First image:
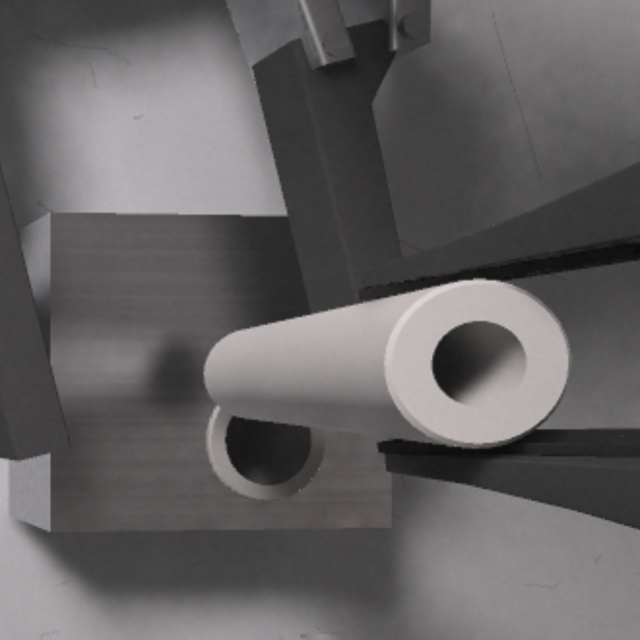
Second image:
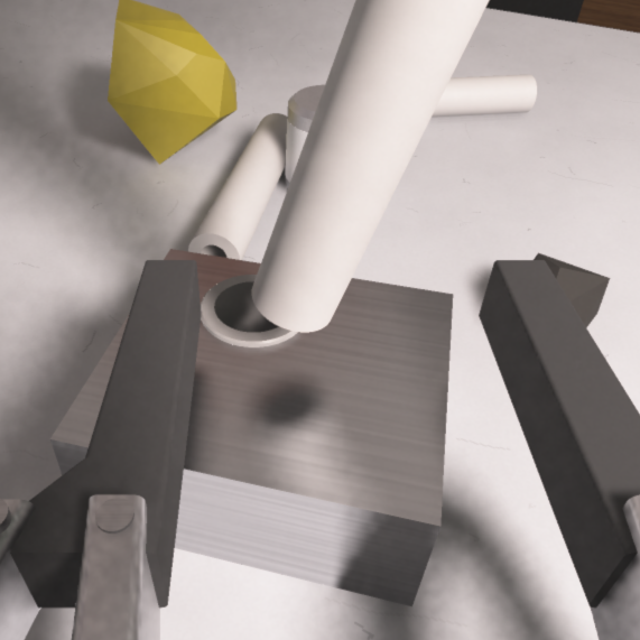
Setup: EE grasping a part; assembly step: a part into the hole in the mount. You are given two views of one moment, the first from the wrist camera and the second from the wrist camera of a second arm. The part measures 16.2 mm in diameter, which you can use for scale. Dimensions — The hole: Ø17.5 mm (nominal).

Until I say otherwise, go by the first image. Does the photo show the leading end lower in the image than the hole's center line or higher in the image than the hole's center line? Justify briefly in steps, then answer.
Leading end at (251, 373), hole at (268, 440)
Gap along the axis ≈ 13.8 mm
Pushed straight in, it lands at (214, 375)
Its miss has a component of 64.1 px up in the image
Scale that way ≈ 5.14 px/mm
Offset = 64.1 / 5.14 = 12.5 mm
So: Higher
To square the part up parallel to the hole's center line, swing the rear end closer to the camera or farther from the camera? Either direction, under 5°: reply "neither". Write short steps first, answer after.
Leading end at (251, 373)
50 mm back along its center line: (345, 369)
If it were straight, that would be at (451, 362)
The difference has a component of 96.1 px closer to the camera
At about 7.23 px/mm, that's 96.1 / 7.23 = 13.3 mm
Its rear end leans asin(13.3 / 50) = 15° that way, so its leading end points farther from the camera
So: Farther
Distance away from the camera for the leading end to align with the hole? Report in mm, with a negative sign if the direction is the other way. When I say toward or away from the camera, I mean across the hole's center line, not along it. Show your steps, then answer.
The first image: leading end at (251, 373), hole at (268, 440)
The second image: leading end at (292, 301), hole at (253, 305)
Let g be the gap along the axis, d the offset away from the first image's camera, and s the offset downward in the first image
s ≈ -12.5 mm
In the first image it looks -3.5 mm out along the axis: 0.49 g + 0.87 d + 0.05 s = -3.5
In the second image it looks 0.9 mm out along the axis: 0.77 g + 0.17 d + 0.62 s = 0.9
Solving: g = 13.7 mm, d = -11.0 mm
So: 11.0
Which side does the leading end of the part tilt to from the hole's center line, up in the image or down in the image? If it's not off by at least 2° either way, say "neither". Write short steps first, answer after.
Leading end at (251, 373)
50 mm back along its center line: (345, 369)
If it were straight, that would be at (451, 362)
The difference has a component of 7.8 px down in the image
At about 7.61 px/mm, that's 7.8 / 7.61 = 1.0 mm
Its rear end leans asin(1.0 / 50) = 1° that way, so its leading end points up in the image
So: neither
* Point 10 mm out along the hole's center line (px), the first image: (297, 442)
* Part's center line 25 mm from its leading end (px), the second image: (338, 193)
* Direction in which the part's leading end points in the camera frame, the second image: [-0.27, 0.69, 0.67]
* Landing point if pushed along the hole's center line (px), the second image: (289, 353)
